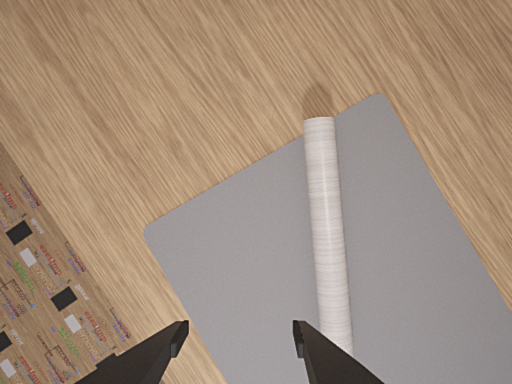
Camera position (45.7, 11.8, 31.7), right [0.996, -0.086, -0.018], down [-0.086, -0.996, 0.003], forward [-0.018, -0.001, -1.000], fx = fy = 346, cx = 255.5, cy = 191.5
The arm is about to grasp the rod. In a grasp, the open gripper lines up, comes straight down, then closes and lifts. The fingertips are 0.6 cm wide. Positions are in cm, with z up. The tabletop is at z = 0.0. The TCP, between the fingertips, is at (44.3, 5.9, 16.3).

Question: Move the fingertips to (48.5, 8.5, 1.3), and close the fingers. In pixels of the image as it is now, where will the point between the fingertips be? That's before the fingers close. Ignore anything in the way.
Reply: (296, 226)

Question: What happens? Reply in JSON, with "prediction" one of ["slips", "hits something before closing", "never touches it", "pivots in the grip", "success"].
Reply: {"prediction": "hits something before closing"}
